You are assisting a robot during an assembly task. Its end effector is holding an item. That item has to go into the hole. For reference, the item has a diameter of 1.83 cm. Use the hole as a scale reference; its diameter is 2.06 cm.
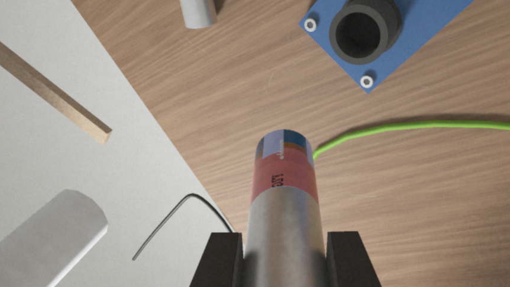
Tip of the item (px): (284, 154)
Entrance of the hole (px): (357, 35)
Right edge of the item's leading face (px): (312, 154)
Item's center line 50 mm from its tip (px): (285, 271)
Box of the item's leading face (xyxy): [255, 128, 312, 177]
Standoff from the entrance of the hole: 78.5 mm

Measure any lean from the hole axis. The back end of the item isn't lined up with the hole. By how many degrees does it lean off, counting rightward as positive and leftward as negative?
+24°

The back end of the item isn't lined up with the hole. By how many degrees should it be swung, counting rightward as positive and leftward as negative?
-24°

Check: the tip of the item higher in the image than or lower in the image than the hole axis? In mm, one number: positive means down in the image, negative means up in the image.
16.9

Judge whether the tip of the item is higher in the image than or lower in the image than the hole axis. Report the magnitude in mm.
Lower, 16.9 mm

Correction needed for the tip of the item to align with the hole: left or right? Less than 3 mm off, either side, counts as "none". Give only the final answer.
none
